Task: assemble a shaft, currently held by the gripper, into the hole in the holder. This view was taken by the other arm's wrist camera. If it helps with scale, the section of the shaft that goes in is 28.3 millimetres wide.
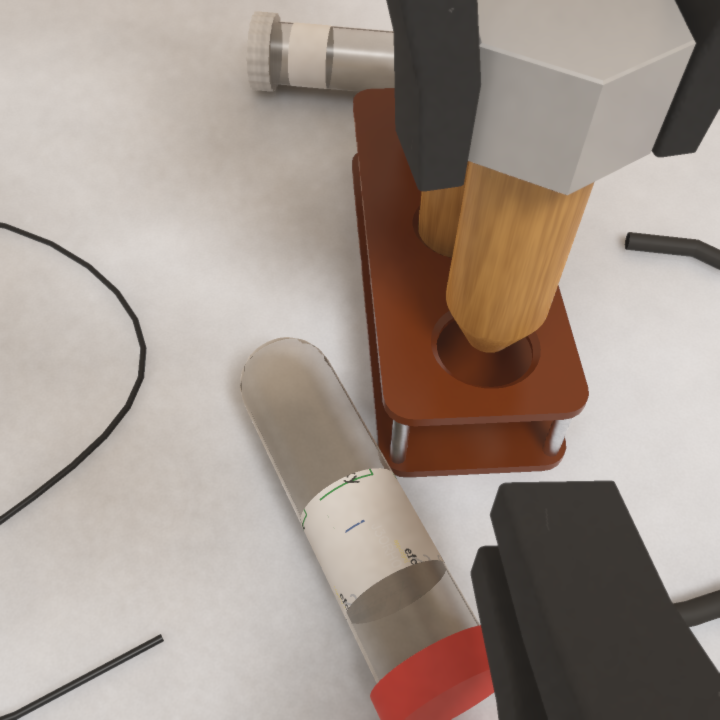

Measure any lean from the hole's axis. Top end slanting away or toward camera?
toward

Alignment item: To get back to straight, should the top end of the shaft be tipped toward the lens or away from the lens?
The top end should be tipped 3° away from the lens.
